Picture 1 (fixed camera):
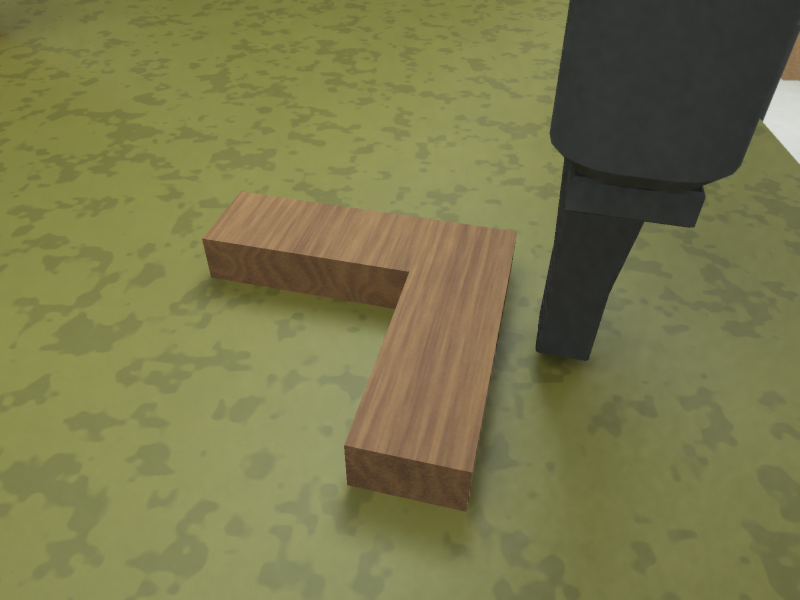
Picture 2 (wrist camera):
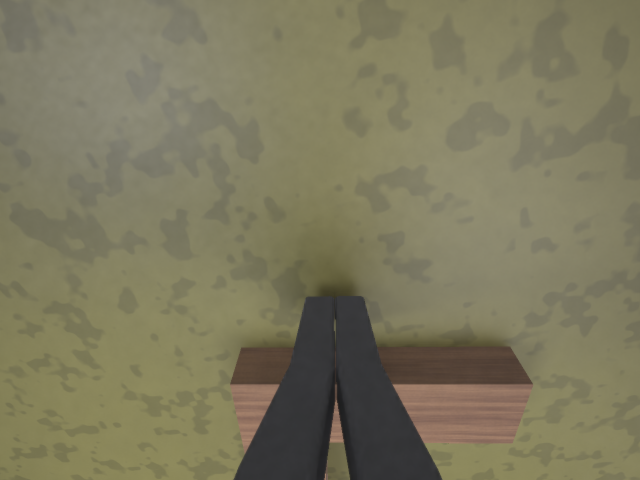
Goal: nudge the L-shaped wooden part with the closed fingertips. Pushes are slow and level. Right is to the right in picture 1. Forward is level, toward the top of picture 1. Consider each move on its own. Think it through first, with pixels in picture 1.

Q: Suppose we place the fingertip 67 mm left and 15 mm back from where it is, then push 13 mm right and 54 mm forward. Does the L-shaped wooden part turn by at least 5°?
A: Center of mass: (387, 297)
Path: (307, 375) to (369, 246)
Looking along the push, its line passes 12 mm left of the center of mass.
Pushing on the left turns it clockwise.
Answer: Yes

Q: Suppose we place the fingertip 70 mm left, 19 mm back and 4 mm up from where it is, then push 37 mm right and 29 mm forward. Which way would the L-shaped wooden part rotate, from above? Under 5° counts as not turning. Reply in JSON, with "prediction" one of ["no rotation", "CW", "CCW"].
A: Center of mass: (387, 297)
Path: (293, 374) to (438, 297)
Looking along the push, its line passes 10 mm right of the center of mass.
Pushing on the right turns it counterclockwise.
Answer: {"prediction": "CCW"}

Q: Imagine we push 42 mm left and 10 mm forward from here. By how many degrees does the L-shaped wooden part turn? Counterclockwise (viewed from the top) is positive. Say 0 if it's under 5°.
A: Center of mass: (387, 297)
Path: (563, 335) to (405, 308)
The line of the push goes through the center of mass.
That leaves almost no lever to turn it.
Answer: 0
